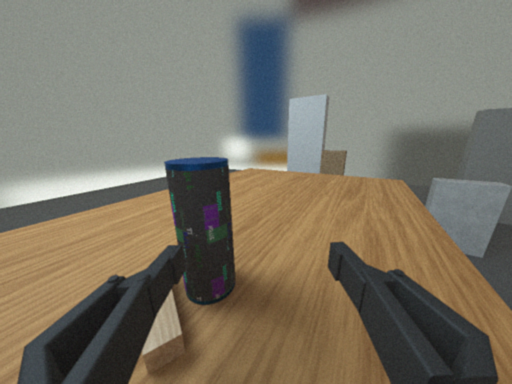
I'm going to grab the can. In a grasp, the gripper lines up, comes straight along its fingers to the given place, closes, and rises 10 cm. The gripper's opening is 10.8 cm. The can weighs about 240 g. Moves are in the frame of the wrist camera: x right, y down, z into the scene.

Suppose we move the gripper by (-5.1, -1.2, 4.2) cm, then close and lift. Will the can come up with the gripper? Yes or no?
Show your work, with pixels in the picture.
Open fingertips: (149, 229) and (259, 227)
Their height above the table: 6.7 cm
Way in: clear.
The fingers overlap it by 2.7 cm from their tips.
Width at the pads: 5.2 cm
Once gripped, the pads press on it head-on.
Weight: about 240 g
Center of mass: (205, 228)
The pads can hold that.
Answer: Yes
